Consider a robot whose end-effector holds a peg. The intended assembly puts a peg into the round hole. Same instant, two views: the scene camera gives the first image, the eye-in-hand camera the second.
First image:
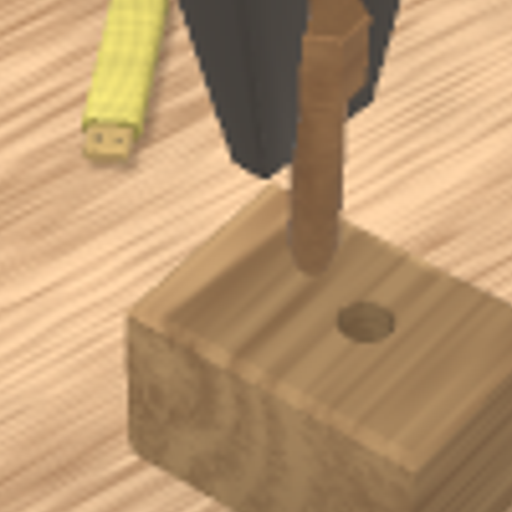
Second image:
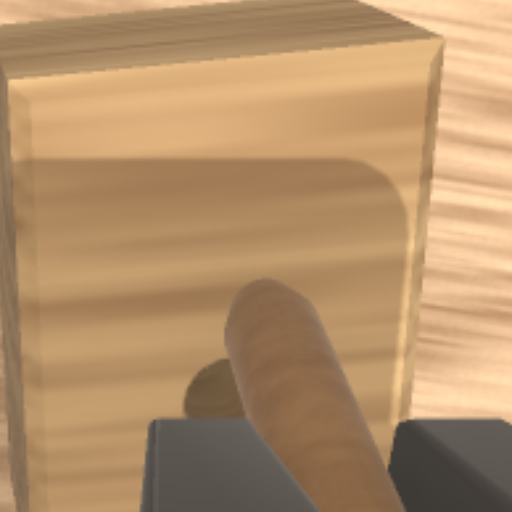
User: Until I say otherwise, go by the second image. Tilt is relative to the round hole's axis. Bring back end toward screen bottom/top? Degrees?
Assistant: Toward screen top, 6°

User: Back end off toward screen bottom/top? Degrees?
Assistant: Toward screen bottom, 6°

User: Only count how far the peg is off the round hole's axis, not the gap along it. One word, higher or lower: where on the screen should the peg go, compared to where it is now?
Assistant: lower

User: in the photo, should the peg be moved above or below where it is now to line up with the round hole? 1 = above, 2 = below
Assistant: 2

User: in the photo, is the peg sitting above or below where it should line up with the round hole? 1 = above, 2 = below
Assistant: 1

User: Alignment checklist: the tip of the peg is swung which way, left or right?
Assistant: right
